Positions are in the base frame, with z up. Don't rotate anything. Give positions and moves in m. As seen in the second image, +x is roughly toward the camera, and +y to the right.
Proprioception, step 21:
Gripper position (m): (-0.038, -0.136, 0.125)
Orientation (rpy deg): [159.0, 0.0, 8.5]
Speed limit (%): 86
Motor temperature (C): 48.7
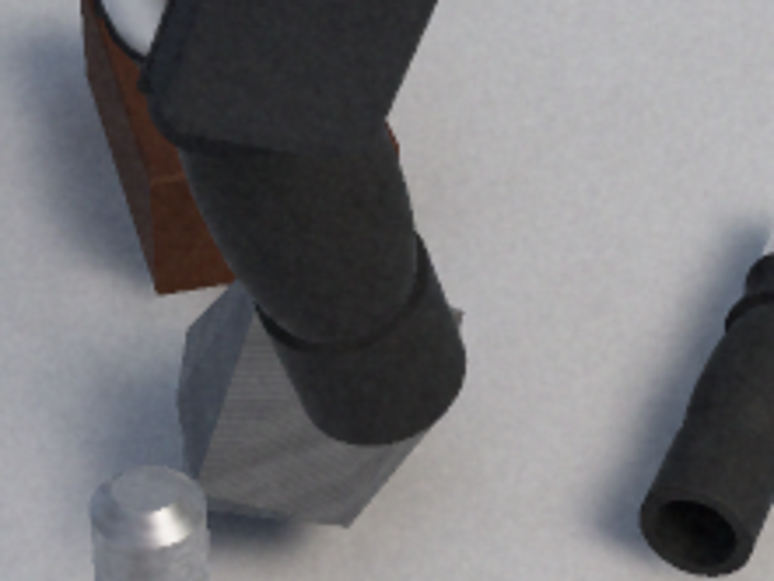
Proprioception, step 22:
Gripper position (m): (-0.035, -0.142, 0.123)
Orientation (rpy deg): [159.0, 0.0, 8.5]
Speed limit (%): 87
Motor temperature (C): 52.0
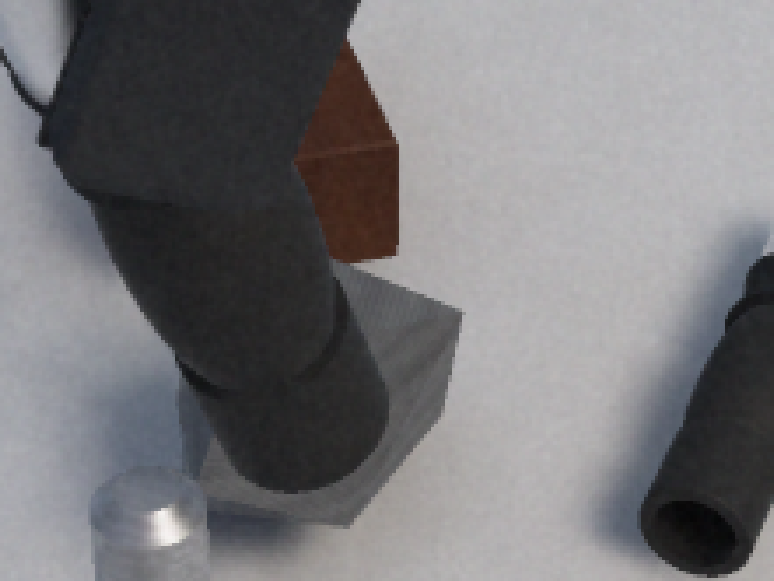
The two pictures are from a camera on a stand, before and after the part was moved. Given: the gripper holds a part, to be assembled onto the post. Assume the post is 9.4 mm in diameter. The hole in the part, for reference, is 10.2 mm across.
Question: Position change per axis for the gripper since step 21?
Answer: (0.003, -0.006, -0.002)
